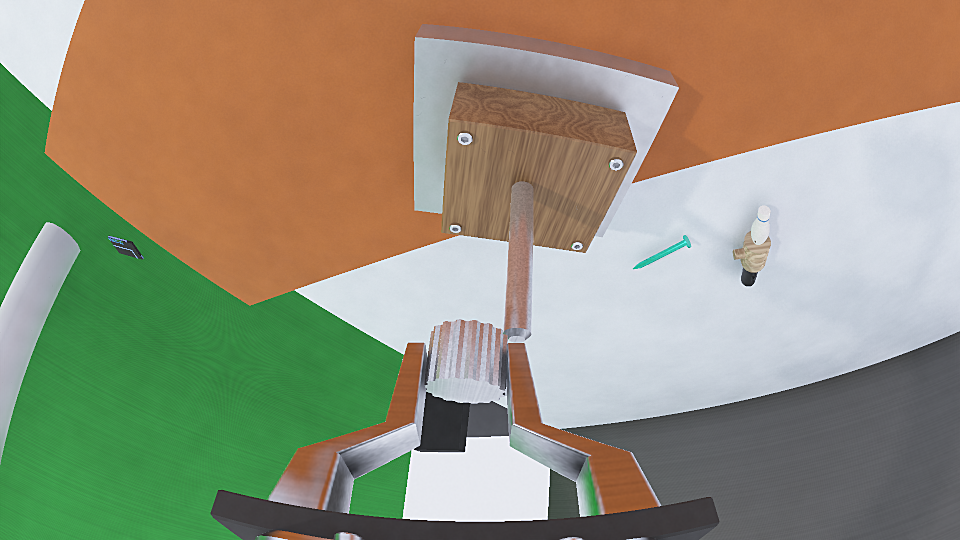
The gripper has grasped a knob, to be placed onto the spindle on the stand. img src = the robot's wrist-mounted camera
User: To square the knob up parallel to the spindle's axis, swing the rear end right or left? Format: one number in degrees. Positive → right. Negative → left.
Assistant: -1
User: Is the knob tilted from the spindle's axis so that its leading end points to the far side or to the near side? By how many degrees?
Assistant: far side, 1°
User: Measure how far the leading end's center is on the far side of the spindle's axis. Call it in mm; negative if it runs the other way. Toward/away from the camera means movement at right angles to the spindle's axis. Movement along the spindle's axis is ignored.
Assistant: 0.3
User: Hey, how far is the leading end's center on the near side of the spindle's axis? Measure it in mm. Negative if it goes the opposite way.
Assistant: -0.3
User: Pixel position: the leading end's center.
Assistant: [469, 337]
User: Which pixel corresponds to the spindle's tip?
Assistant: [516, 339]
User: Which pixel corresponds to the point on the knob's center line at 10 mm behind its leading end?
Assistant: [466, 374]
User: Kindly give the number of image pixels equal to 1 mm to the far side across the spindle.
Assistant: 1.6
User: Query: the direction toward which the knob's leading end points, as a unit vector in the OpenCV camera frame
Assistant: [0.07, -0.82, 0.57]
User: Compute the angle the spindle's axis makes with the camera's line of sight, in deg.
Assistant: 65°
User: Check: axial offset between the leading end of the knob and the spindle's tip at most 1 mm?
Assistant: yes
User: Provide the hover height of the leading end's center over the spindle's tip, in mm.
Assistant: 0.4 mm
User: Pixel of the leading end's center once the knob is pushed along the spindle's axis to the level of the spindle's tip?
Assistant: [469, 336]
